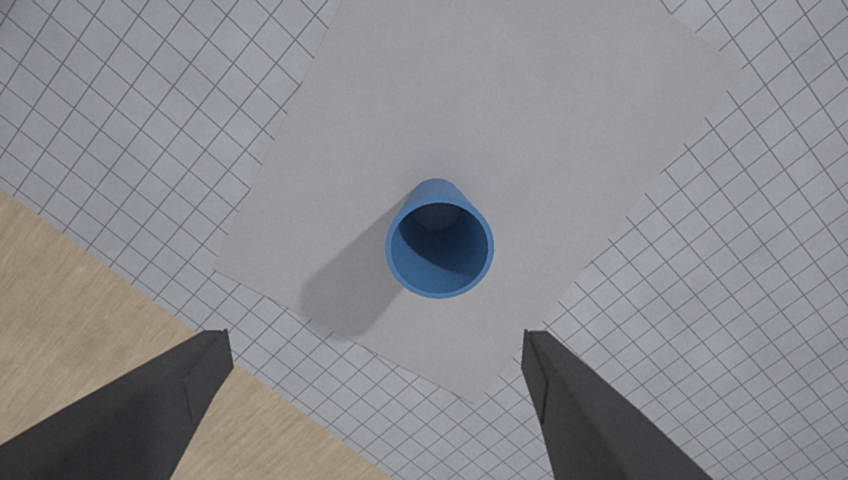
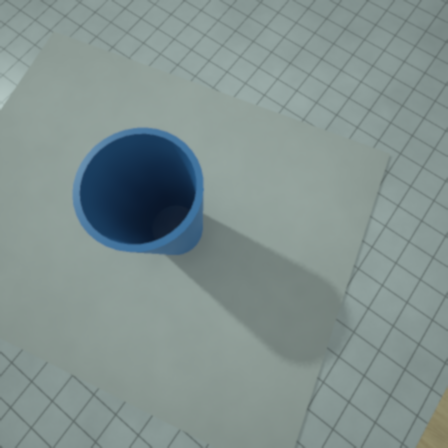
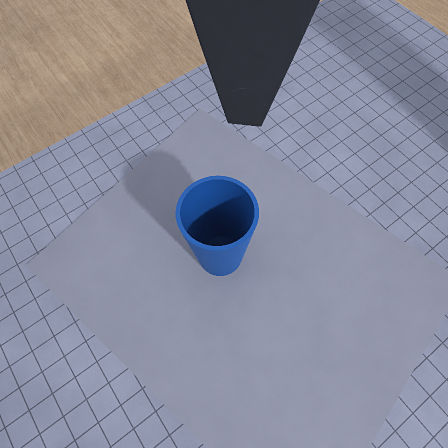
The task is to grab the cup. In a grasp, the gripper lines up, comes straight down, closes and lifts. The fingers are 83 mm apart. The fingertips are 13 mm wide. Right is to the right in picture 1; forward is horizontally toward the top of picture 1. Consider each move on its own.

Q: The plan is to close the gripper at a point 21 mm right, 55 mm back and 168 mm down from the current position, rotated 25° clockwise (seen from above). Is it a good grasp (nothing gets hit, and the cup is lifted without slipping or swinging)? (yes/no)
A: no

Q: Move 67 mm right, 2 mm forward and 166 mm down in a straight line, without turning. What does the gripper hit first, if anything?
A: The cup

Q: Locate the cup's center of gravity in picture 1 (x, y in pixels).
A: [437, 223]

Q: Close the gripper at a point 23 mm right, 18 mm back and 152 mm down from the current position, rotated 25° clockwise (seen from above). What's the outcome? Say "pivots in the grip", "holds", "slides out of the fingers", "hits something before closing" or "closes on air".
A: holds

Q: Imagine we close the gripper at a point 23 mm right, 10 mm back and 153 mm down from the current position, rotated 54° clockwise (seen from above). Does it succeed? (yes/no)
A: yes

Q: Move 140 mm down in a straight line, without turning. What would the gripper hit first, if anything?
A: The cup

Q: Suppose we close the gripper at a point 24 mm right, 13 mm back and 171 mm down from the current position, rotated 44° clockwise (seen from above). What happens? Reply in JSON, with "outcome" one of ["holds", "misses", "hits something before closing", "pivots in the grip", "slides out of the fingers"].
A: {"outcome": "holds"}

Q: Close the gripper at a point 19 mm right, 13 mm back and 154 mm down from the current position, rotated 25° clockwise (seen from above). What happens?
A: It's held firmly, and lifts cleanly.

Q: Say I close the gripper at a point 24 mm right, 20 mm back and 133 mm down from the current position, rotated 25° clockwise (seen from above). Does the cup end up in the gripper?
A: Yes

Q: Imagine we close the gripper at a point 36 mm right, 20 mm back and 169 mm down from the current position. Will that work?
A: No.
